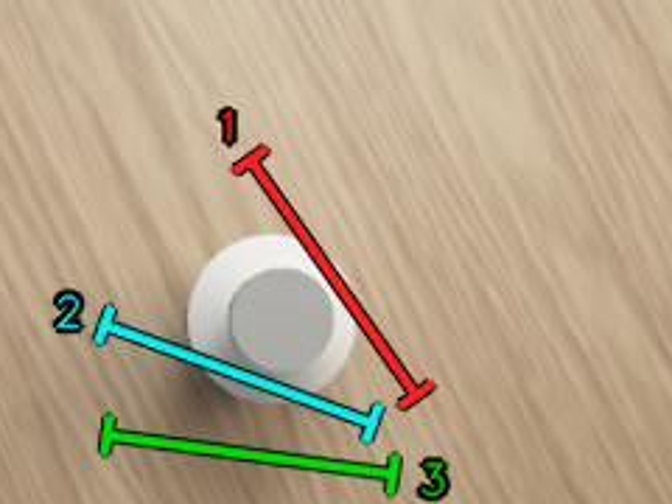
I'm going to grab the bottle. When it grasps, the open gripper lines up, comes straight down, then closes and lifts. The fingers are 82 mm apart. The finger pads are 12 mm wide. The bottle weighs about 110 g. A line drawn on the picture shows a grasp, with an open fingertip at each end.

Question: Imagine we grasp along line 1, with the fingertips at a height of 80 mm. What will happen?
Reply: It slips out as the fingers close.
